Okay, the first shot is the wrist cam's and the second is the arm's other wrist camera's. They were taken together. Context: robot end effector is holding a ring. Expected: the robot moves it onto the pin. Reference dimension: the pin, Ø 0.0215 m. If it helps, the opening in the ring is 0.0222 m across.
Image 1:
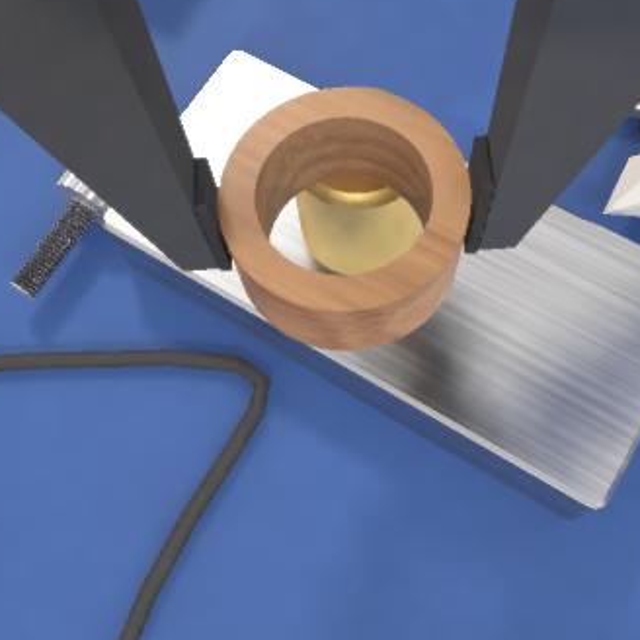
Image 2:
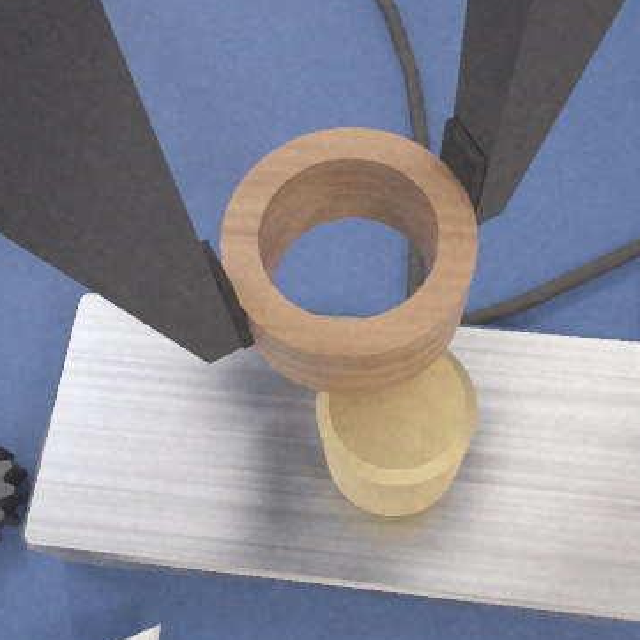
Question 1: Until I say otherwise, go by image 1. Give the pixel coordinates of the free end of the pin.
(358, 140)

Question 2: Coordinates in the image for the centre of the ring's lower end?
(347, 246)

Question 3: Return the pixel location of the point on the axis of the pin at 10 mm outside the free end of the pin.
(356, 100)

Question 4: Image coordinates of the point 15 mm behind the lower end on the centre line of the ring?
(343, 194)

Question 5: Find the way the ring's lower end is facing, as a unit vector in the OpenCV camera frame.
[0.05, 0.35, 0.94]

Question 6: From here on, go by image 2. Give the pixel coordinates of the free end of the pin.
(396, 402)

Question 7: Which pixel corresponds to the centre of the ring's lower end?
(351, 288)

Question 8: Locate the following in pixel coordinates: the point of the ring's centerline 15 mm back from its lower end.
(348, 237)

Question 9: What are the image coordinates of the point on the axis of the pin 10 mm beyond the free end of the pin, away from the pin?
(398, 378)

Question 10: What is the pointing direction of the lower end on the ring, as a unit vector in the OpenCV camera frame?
[0.05, 0.35, 0.94]

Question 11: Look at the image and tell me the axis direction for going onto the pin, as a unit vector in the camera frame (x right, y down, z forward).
[0.05, 0.35, 0.94]

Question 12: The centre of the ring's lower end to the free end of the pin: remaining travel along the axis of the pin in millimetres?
0.1 mm

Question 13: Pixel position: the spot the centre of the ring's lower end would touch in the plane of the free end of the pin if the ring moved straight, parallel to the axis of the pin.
(351, 288)

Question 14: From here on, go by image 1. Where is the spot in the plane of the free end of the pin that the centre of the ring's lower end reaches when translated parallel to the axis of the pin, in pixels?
(347, 246)

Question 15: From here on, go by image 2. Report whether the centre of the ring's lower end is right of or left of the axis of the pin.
left

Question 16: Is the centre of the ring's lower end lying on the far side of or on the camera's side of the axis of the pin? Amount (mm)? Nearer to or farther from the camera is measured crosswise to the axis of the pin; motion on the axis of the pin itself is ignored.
far side, 16.5 mm

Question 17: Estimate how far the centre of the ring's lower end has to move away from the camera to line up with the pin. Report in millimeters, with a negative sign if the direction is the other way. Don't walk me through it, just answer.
-16.5

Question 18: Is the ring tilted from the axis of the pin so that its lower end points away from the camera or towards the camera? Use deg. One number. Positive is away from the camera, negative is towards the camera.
0.0

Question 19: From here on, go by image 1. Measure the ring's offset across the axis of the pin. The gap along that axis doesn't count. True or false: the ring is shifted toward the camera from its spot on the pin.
True

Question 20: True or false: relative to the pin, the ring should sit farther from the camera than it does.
True
